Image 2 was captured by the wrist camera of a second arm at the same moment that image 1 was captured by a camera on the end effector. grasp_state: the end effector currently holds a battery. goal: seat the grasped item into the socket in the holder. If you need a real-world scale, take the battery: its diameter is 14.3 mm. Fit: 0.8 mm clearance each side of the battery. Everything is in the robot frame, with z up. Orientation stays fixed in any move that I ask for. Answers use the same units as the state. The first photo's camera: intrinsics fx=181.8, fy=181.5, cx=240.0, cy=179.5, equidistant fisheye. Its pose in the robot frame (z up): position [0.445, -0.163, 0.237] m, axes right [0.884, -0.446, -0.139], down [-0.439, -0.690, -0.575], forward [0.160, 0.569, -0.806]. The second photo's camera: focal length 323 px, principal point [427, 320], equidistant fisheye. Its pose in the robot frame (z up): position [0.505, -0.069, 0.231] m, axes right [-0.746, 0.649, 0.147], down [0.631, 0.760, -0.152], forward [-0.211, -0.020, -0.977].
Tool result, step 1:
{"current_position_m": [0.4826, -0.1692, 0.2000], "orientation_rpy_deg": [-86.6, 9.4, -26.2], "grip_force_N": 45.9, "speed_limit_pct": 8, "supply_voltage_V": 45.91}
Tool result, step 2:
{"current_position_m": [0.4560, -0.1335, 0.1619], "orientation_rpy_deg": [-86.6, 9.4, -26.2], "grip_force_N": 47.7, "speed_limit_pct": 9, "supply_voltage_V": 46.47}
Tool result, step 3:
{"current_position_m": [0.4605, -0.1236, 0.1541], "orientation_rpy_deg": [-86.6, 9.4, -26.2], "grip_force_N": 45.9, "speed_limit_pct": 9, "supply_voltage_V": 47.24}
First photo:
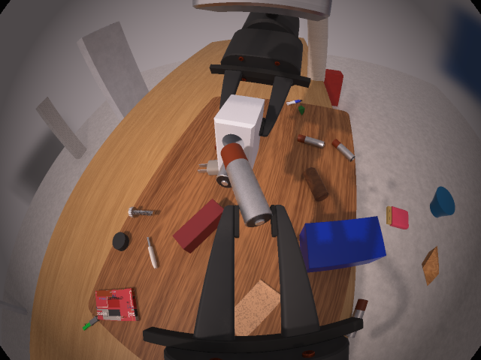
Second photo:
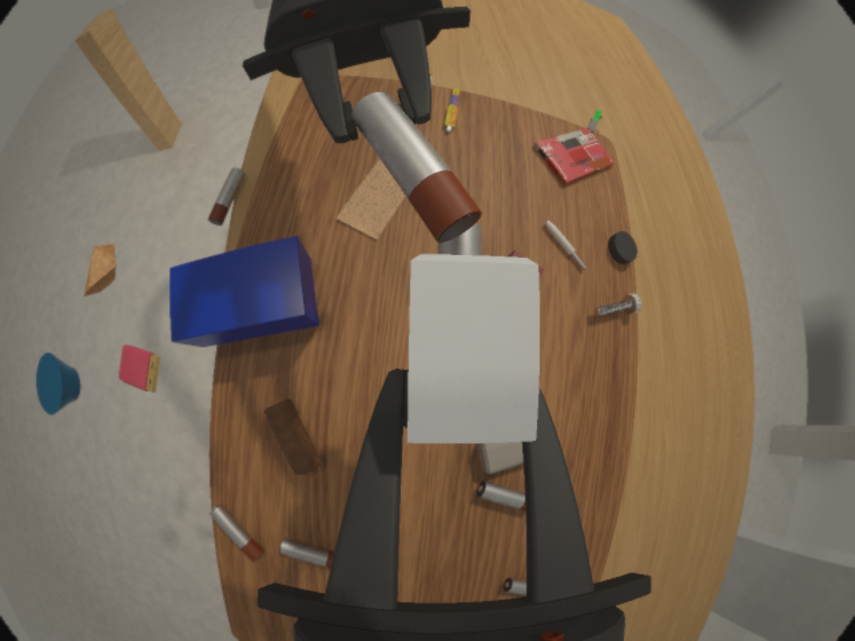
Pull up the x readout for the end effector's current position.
0.4605
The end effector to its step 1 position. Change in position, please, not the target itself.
[0.0221, -0.0456, 0.0459]
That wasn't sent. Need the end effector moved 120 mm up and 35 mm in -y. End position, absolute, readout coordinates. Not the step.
[0.4605, -0.1586, 0.2741]
